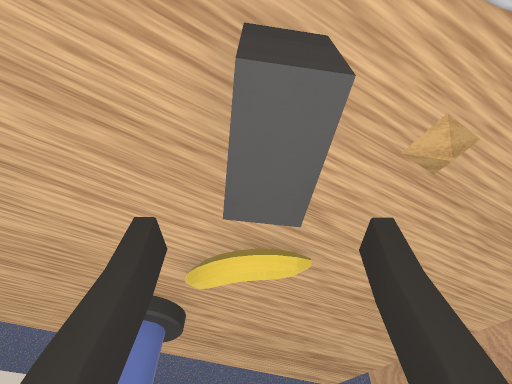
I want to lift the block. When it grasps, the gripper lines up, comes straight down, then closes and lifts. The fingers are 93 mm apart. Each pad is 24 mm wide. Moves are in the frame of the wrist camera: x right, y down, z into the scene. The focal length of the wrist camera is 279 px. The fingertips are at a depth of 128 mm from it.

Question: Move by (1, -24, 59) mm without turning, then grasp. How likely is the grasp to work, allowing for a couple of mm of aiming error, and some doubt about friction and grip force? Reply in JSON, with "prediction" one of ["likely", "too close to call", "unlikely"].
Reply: {"prediction": "unlikely"}

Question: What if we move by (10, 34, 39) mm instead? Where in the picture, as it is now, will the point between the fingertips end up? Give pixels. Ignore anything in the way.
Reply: (276, 282)

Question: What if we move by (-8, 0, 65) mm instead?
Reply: (249, 220)

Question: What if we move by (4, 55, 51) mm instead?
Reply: (267, 308)

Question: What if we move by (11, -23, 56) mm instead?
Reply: (277, 187)

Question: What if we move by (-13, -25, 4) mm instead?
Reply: (234, 181)

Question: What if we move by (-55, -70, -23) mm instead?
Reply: (118, 60)

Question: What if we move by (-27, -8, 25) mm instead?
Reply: (212, 213)

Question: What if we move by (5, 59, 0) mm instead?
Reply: (274, 362)
